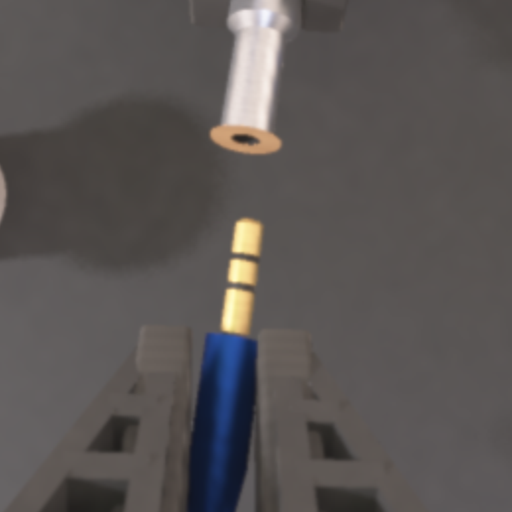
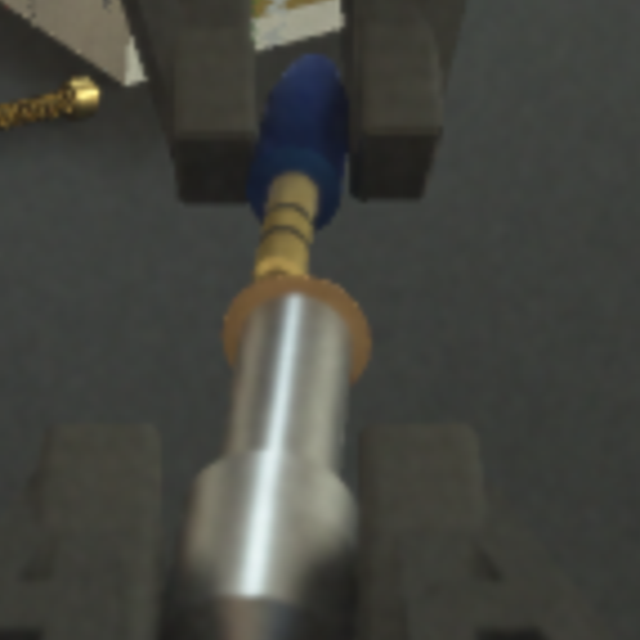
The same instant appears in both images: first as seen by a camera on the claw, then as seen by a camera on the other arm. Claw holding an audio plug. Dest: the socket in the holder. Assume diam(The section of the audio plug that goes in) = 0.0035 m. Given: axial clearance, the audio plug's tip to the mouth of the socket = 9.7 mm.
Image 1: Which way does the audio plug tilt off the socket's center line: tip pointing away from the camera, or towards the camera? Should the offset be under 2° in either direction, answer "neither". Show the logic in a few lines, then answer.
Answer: If it were straight, the audio plug would be seen about 73° from end-on
It's seen about 80° from end-on
Its tail end leans 80 - 73 = 7° away from the camera, so its tip points towards the camera
Answer: Towards
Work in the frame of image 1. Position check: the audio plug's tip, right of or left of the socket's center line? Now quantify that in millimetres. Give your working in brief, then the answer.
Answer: Tip at x=250, y=221, socket at x=245, y=139
Gap along the axis ≈ 9.7 mm
Pushed straight in, it lands at x=260, y=149
Its miss has a component of 16.3 px right
Scale that way ≈ 7.59 px/mm
Offset = 16.3 / 7.59 = 2.1 mm
Answer: 2.1 mm right
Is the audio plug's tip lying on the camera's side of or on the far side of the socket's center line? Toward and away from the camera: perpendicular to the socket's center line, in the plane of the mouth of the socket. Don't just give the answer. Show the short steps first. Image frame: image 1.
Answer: Image 1: tip at x=250, y=221, socket at x=245, y=139
Image 2: tip at x=277, y=285, socket at x=296, y=339
Let g be the gap along the axis, d the offset away from image 1's camera, and s the offset to the right in image 1
s ≈ 2.1 mm
In image 1 it looks 10.0 mm out along the axis: 0.93 g + 0.36 d = 10.0
In image 2 it looks 3.3 mm out along the axis: 0.59 g - 0.8 d - 0.11 s = 3.3
Solving: g = 9.7 mm, d = 2.7 mm
Answer: Far side
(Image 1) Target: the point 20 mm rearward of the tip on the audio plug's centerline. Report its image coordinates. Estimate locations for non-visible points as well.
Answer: x=227, y=391
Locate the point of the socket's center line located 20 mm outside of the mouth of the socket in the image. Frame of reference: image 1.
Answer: x=221, y=296
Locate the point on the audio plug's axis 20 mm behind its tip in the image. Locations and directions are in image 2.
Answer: x=300, y=156
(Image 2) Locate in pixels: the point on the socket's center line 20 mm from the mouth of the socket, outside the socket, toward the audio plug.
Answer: x=319, y=167
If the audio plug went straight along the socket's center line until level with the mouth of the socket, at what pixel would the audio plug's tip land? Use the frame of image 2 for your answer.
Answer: x=263, y=376
